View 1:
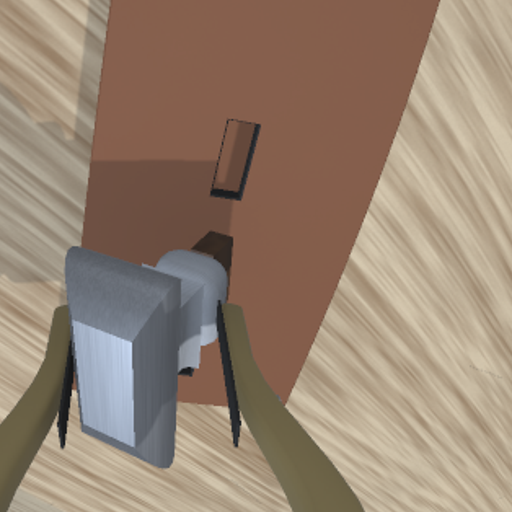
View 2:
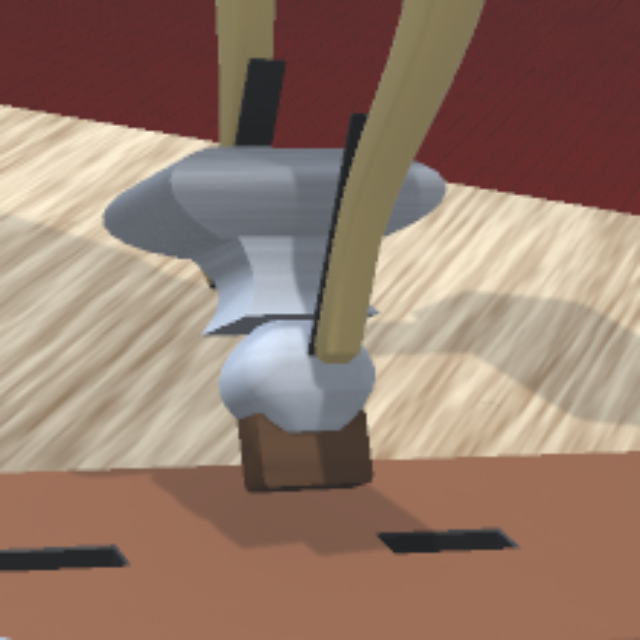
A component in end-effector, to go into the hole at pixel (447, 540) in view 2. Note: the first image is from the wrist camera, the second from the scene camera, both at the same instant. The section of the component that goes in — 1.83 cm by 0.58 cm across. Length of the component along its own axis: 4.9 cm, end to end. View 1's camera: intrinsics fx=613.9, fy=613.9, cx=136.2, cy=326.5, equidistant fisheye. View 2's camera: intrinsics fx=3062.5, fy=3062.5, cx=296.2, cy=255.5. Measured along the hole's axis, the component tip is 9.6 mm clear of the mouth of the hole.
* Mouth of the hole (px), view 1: (234, 161)
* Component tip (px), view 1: (220, 265)
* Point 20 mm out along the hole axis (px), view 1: (245, 202)
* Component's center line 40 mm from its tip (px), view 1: (131, 359)
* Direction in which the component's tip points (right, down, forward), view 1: [0.53, -0.53, 0.67]
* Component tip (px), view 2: (310, 487)
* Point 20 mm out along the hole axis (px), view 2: (464, 414)
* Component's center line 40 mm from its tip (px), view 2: (277, 218)
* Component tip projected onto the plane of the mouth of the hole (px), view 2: (303, 549)
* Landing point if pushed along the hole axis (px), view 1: (217, 243)

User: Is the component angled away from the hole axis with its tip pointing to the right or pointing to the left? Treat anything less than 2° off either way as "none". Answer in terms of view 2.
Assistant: Right

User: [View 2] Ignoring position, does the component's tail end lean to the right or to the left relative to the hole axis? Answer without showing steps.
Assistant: Left

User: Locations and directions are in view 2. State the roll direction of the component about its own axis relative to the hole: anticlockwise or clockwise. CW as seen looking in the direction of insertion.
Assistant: Anticlockwise

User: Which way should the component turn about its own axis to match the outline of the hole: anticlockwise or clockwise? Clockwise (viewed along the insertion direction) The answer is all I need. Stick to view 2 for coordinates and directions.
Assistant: Clockwise

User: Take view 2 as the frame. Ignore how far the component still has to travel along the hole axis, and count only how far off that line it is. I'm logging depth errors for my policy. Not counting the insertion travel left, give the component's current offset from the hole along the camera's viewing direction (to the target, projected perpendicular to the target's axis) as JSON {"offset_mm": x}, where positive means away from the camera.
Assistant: {"offset_mm": -10}

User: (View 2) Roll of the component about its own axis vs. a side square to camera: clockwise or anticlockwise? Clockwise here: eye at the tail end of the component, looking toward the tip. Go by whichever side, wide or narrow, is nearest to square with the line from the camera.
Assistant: Anticlockwise

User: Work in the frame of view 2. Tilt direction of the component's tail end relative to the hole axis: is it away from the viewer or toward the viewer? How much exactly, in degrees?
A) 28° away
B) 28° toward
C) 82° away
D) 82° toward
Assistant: A

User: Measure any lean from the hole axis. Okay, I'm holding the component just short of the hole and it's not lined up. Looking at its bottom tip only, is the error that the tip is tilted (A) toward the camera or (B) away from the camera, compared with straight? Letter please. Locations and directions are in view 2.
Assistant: A

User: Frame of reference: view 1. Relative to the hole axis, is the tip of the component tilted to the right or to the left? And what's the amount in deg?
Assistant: Right, 29°

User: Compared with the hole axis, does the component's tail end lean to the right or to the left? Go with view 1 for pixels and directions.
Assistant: Left
